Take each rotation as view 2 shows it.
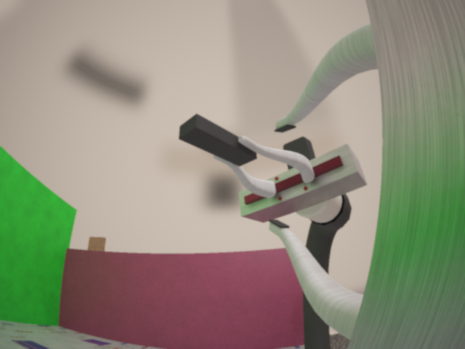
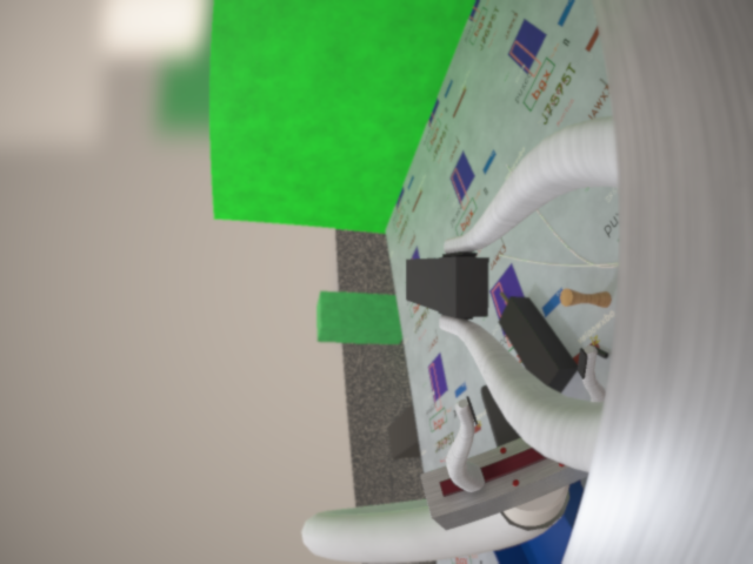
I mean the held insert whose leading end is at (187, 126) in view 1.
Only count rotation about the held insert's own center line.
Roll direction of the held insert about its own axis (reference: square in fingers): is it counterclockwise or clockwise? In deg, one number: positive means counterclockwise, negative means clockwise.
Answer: +4
